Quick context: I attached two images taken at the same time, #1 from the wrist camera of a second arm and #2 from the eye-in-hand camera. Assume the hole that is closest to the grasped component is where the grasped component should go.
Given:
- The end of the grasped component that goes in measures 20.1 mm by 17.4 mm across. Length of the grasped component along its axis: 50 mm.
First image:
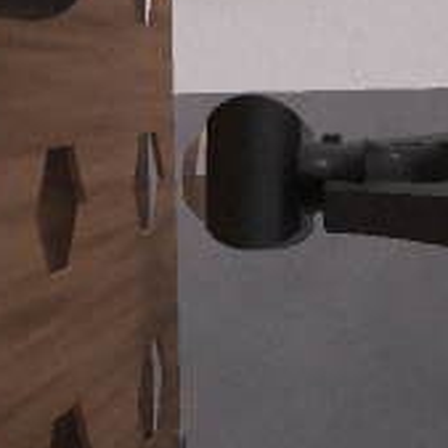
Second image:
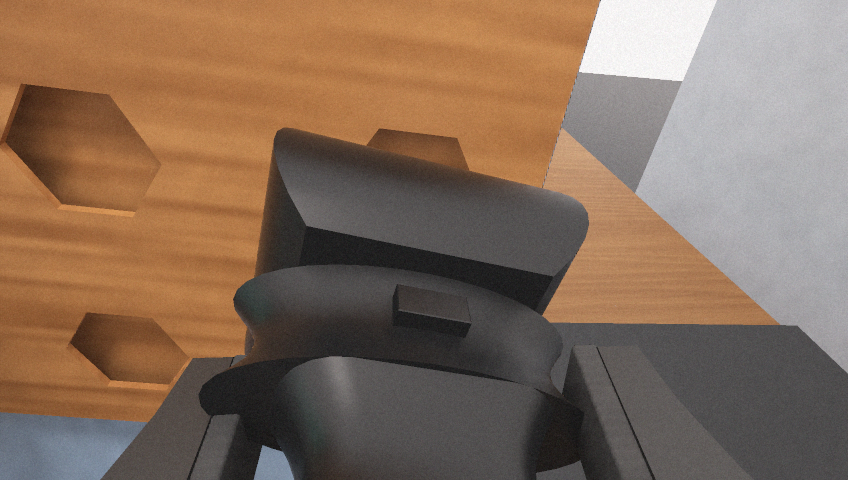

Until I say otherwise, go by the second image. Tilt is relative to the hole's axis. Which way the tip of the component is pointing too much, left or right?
It points too much to the left.
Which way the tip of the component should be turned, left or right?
It should be turned to the right.
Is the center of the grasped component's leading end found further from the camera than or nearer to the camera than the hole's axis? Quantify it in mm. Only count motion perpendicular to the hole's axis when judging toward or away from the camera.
1.4 mm nearer
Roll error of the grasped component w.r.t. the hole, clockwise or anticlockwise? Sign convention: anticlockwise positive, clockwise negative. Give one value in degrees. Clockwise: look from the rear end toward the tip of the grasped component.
-8
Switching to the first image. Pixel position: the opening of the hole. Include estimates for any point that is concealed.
(149, 182)
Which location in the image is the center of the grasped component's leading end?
(187, 177)
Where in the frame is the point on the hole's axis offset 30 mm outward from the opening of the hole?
(296, 182)
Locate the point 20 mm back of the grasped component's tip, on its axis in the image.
(287, 177)
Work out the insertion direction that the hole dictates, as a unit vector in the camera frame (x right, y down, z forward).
[-0.97, 0.02, 0.25]
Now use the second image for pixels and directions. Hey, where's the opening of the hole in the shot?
(409, 192)
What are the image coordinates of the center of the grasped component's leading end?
(400, 212)
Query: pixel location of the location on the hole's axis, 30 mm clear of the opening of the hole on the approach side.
(412, 321)
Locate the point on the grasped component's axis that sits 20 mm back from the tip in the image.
(406, 303)
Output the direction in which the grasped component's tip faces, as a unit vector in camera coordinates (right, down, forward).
[-0.06, -0.56, 0.82]
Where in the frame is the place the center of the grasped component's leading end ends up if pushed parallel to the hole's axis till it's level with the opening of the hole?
(400, 185)
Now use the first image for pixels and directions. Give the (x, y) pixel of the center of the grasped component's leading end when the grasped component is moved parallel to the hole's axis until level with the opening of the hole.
(147, 177)
